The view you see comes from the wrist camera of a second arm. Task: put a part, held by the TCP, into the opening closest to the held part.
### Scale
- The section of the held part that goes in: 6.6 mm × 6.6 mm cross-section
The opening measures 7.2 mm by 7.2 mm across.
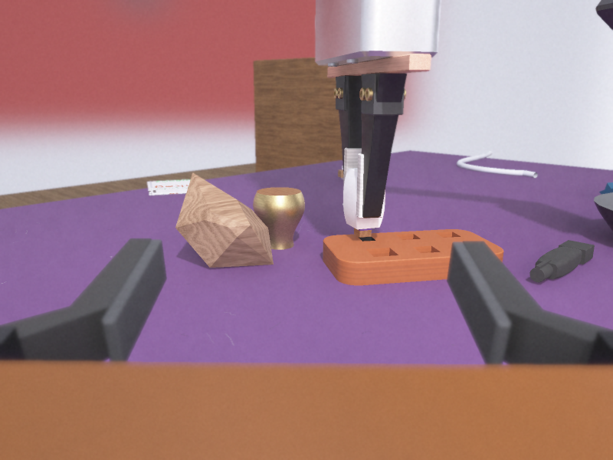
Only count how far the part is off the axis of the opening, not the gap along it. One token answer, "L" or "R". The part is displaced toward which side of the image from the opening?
L
